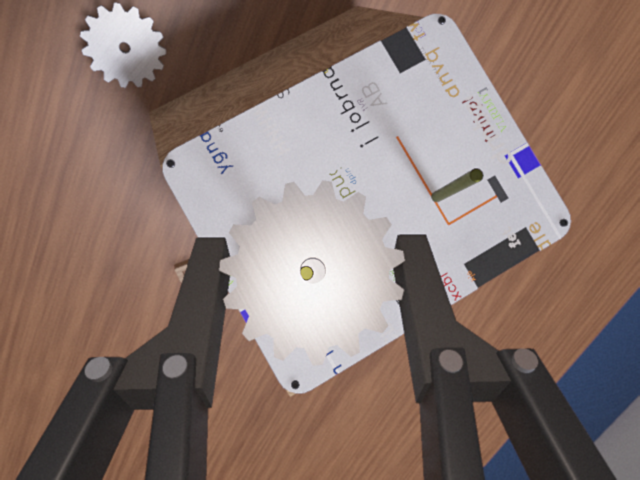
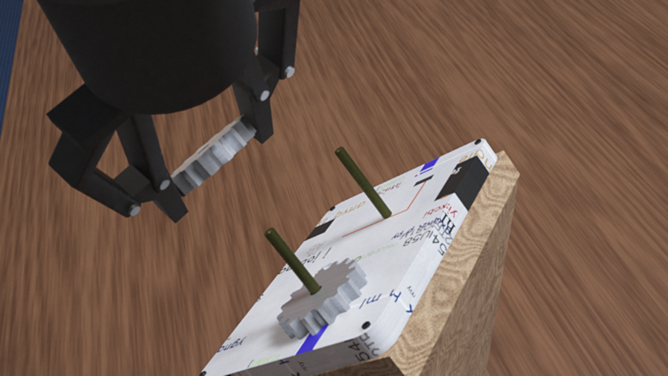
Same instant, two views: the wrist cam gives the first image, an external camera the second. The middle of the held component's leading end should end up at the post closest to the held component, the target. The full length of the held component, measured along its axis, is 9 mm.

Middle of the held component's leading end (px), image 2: (217, 164)
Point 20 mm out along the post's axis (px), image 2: (240, 195)
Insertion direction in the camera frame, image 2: [0.59, 0.78, 0.22]
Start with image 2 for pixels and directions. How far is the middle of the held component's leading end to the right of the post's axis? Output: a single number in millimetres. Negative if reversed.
0
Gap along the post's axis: 37 mm
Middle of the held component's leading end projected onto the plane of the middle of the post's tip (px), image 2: (269, 229)
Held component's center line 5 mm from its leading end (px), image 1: (312, 271)
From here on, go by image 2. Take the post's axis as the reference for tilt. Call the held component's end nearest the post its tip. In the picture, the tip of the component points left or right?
right
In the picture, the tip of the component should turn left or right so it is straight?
left
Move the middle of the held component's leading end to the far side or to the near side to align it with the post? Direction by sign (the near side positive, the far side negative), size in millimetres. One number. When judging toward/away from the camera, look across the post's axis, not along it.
0
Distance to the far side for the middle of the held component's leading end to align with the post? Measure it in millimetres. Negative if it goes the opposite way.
0
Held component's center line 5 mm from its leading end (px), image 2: (209, 156)
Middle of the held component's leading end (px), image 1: (312, 271)
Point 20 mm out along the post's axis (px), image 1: (308, 272)
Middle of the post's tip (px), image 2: (268, 230)
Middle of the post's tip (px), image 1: (306, 273)
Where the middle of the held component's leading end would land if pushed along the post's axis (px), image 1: (307, 272)
